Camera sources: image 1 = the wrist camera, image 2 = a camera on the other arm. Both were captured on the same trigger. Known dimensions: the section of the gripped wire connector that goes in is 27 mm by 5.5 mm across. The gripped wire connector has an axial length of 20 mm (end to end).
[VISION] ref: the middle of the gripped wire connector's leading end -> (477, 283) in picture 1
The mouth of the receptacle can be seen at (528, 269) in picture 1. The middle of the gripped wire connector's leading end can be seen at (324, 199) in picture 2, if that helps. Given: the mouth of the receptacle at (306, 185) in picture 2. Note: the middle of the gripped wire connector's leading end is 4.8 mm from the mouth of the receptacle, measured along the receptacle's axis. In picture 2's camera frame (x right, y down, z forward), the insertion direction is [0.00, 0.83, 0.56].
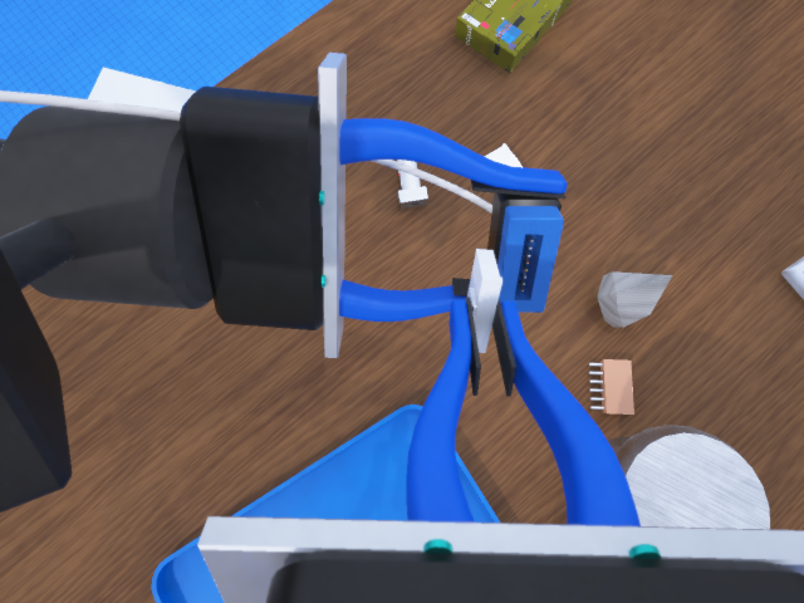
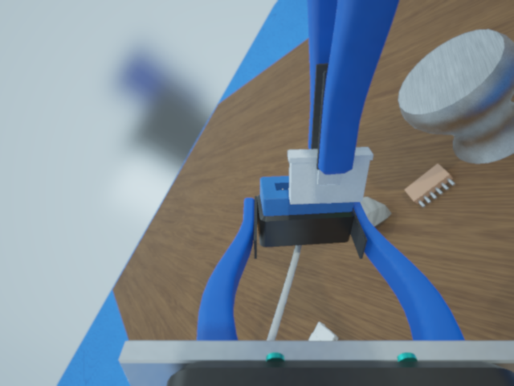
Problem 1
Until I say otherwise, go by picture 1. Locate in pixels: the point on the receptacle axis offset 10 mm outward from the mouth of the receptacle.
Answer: (533, 285)

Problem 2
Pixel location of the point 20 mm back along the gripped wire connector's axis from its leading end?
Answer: (484, 317)

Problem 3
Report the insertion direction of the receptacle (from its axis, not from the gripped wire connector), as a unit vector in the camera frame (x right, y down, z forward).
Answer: [0.03, -0.61, 0.79]

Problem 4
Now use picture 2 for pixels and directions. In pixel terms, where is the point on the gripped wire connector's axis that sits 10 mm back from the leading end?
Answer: (327, 177)

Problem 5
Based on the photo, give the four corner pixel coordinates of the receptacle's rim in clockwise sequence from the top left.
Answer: (274, 183), (334, 180), (338, 187), (276, 190)

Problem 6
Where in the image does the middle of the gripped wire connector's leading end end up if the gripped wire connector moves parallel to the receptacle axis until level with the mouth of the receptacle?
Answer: (323, 209)

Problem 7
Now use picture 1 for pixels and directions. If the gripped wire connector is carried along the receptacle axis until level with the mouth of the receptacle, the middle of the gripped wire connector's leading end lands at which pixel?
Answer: (476, 275)

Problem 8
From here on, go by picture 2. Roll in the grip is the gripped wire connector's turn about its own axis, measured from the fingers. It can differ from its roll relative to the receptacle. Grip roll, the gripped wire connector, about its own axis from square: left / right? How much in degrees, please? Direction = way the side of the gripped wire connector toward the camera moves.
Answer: Left, 5°

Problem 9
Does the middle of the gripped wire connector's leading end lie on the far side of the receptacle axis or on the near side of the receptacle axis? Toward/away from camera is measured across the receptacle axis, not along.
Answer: Near side

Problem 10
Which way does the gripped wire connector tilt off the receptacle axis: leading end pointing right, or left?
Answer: Right

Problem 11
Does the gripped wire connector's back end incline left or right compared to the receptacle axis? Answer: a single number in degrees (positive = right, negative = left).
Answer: -2

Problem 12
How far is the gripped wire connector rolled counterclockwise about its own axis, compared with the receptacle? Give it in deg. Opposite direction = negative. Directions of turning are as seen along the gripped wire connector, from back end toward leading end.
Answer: -5

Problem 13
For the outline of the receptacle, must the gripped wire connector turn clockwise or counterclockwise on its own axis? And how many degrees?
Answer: Counterclockwise, 5°

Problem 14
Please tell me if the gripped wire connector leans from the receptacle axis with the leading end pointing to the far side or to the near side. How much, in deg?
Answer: Far side, 1°

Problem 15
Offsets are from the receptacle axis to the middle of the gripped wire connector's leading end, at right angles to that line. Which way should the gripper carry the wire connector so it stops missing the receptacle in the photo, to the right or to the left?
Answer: It should carry it to the left.

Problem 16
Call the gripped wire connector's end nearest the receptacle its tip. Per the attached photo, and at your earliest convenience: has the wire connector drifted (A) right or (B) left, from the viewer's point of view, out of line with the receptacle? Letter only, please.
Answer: A
